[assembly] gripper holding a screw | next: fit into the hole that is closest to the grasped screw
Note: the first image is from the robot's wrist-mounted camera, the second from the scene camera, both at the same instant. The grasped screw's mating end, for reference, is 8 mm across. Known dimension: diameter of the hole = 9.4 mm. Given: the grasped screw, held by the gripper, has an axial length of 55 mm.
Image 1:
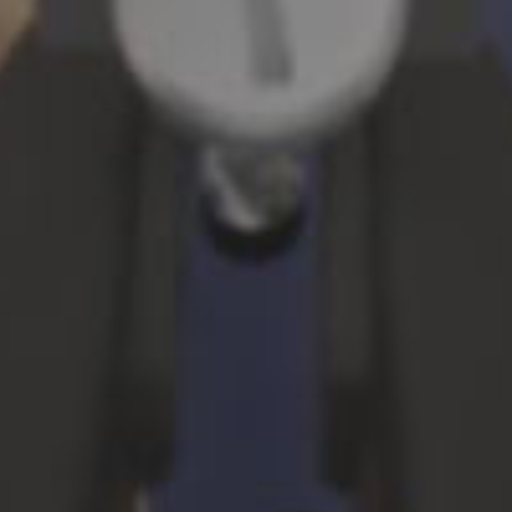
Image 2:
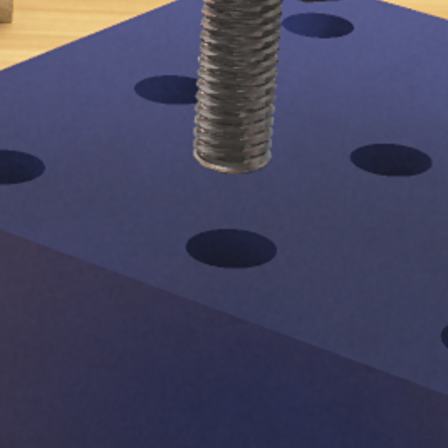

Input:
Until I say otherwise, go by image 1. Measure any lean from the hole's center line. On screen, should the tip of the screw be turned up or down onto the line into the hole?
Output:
down
